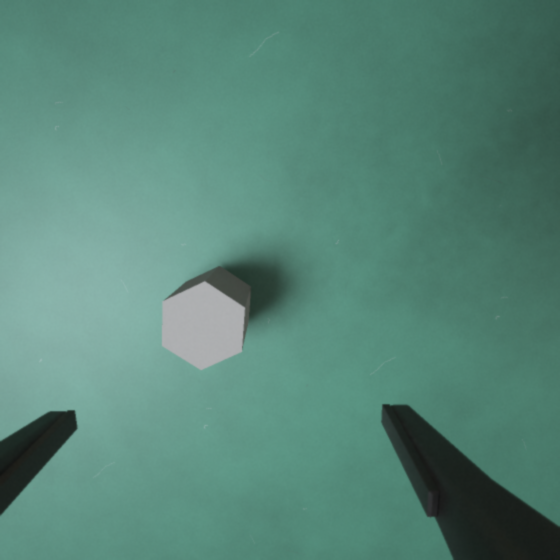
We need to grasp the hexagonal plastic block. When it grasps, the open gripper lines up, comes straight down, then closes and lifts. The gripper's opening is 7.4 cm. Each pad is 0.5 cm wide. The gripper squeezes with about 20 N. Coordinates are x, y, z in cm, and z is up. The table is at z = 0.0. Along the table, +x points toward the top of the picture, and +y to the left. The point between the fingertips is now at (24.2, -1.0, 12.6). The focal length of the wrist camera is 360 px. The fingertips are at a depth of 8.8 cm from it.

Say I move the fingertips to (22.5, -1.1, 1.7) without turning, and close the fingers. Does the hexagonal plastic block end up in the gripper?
No

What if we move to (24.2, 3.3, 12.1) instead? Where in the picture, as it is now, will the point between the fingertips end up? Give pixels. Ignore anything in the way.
(64, 405)

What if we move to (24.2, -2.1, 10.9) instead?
(273, 382)
